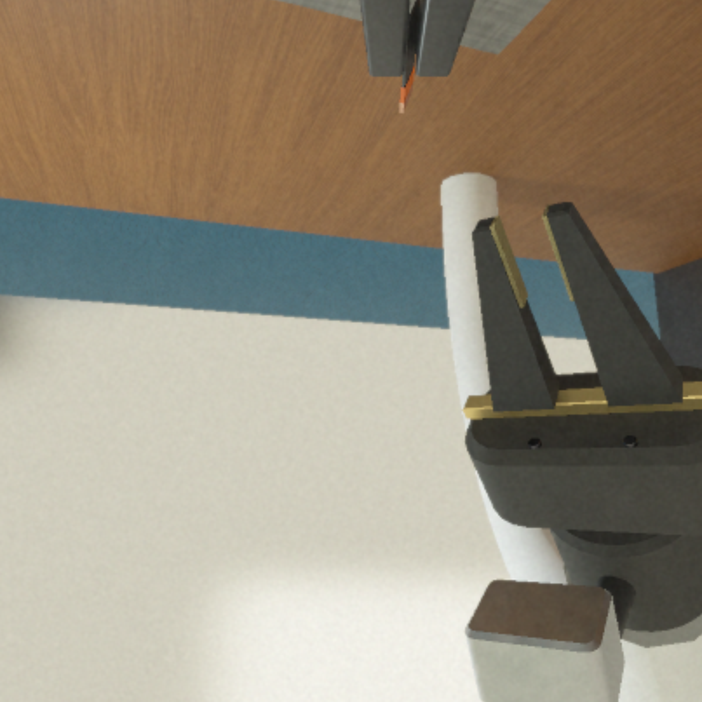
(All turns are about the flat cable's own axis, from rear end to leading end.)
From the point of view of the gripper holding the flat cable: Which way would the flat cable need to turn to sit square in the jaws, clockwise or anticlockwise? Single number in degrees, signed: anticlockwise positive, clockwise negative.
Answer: 20
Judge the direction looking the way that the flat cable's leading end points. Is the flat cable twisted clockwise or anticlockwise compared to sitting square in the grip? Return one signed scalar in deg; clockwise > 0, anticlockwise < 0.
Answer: 20
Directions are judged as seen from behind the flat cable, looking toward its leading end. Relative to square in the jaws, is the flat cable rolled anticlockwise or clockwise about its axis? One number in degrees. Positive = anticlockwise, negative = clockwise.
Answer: -20
